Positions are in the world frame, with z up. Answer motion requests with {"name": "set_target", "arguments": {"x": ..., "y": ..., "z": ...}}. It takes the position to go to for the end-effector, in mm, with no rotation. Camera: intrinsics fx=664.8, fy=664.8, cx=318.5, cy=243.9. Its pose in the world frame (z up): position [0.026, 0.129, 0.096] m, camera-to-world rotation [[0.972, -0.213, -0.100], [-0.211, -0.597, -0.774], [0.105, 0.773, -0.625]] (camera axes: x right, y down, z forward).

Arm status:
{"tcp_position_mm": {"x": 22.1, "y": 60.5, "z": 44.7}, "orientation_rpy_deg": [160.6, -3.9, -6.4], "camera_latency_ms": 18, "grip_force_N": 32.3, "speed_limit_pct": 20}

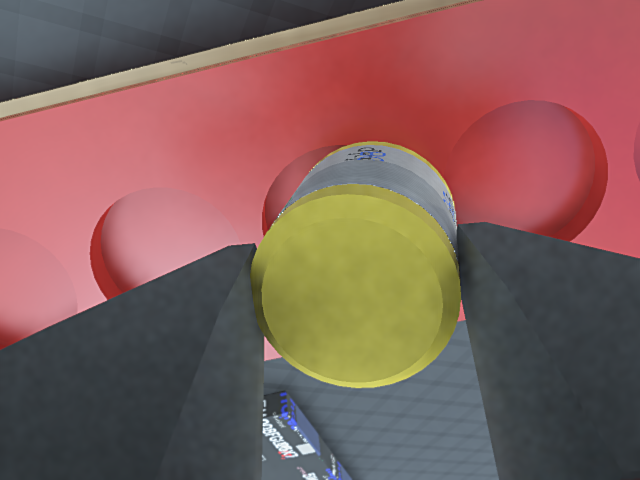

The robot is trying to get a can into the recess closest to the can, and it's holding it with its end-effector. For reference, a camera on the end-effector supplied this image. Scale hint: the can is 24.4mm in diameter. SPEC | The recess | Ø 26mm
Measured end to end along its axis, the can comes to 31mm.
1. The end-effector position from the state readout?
{"x": 22.1, "y": 60.5, "z": 44.7}

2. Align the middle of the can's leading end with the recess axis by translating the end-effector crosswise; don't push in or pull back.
{"name": "set_target", "arguments": {"x": 16.4, "y": 59.1, "z": 45.5}}
